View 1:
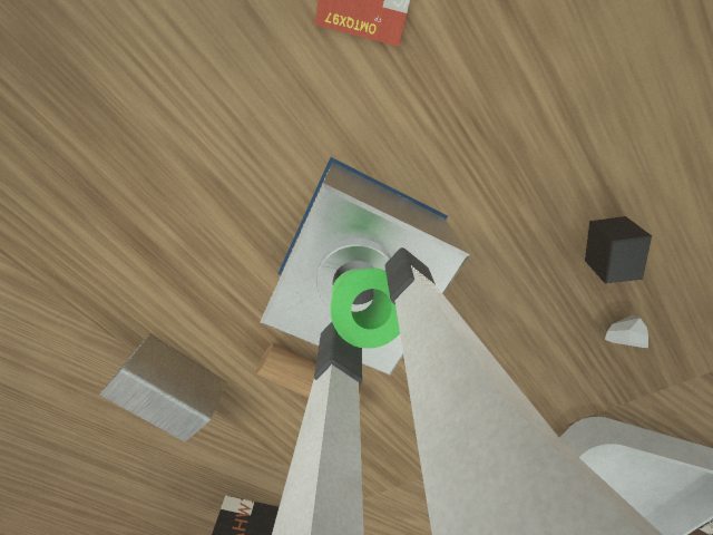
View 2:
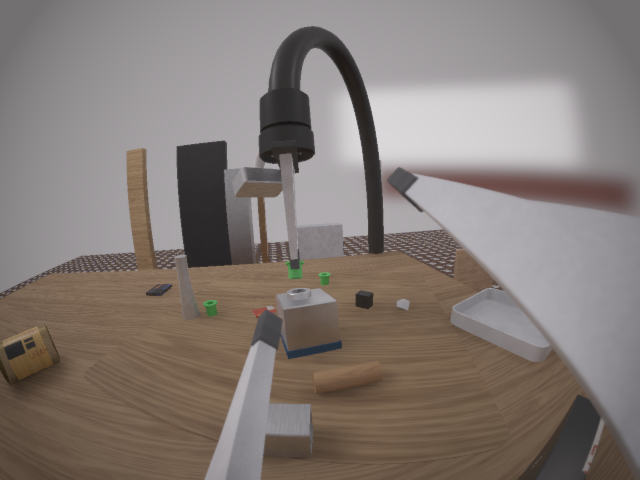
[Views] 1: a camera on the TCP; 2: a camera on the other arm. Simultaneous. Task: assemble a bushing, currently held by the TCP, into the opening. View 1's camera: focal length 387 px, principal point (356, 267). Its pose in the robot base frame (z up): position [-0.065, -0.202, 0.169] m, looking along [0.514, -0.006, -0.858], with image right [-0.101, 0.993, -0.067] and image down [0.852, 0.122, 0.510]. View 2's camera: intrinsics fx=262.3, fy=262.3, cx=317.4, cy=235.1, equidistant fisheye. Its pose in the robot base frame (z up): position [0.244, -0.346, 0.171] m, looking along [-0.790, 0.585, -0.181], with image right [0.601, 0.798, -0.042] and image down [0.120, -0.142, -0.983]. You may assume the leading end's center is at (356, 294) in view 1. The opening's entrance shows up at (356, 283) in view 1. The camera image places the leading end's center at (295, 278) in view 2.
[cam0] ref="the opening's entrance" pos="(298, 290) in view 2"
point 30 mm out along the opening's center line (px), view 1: (356, 331)
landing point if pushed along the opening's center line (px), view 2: (296, 290)
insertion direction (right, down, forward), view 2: [0.08, 1.00, 0.05]
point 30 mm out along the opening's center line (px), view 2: (296, 264)
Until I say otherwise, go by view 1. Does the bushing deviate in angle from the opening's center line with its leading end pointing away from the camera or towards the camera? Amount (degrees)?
15.0° away
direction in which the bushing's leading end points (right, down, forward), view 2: [0.09, 0.95, -0.29]
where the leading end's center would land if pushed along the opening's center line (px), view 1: (356, 274)
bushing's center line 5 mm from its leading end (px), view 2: (295, 273)
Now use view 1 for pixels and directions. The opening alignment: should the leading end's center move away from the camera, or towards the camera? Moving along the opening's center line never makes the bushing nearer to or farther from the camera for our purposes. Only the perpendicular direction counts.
away
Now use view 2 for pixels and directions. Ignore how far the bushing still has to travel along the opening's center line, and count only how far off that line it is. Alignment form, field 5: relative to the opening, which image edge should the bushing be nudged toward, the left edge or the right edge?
Right edge
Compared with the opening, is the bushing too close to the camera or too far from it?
Too far
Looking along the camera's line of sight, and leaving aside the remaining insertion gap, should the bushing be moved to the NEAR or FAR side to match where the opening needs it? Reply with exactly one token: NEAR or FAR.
NEAR
